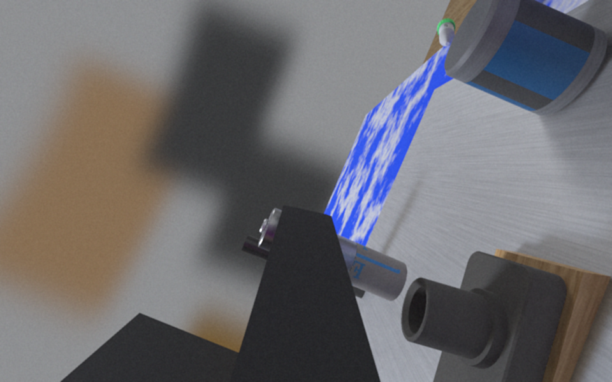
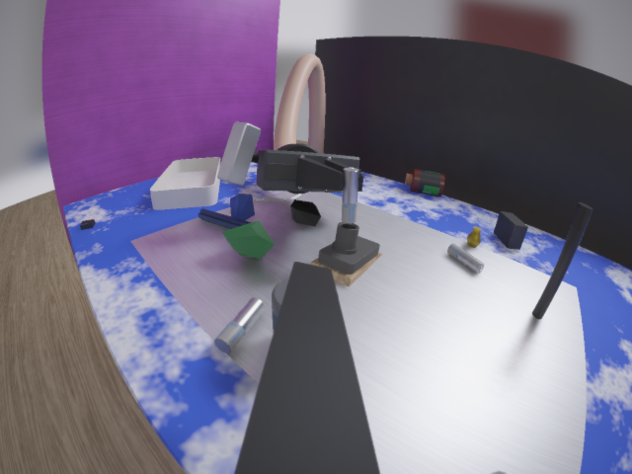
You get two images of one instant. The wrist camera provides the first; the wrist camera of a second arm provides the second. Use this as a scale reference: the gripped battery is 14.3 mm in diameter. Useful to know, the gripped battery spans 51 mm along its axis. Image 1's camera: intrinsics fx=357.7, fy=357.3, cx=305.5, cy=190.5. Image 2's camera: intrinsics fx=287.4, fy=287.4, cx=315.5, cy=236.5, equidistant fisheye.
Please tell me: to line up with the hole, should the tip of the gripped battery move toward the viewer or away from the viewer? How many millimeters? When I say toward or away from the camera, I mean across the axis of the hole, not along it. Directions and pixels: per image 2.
7.3 mm away

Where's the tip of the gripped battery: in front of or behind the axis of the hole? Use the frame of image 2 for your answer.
in front

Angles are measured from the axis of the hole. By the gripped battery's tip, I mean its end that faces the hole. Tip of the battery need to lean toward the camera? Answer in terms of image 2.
Yes

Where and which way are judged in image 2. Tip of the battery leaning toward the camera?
No
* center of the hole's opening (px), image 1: (413, 308)
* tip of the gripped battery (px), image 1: (397, 281)
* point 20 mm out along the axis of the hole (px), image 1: (358, 292)
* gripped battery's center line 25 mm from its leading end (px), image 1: (332, 254)
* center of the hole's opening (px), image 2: (348, 225)
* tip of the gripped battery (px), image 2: (348, 220)
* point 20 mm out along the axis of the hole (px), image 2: (351, 206)
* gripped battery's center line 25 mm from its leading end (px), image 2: (350, 195)
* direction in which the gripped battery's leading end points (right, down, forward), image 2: [0.00, 0.90, 0.44]
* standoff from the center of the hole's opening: 7.2 mm
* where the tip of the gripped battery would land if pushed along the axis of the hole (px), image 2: (347, 227)
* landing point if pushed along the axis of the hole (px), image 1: (416, 287)

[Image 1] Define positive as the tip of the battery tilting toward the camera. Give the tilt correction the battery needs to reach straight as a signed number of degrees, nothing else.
5

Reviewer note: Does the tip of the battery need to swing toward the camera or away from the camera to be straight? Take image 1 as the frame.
The tip needs to swing 5° toward the camera.
